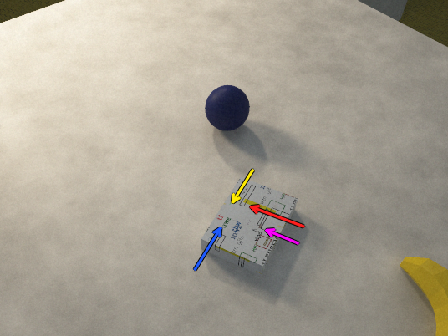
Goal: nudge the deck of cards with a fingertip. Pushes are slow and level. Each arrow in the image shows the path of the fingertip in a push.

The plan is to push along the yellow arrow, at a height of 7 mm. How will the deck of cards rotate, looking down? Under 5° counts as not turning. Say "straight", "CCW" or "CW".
CCW
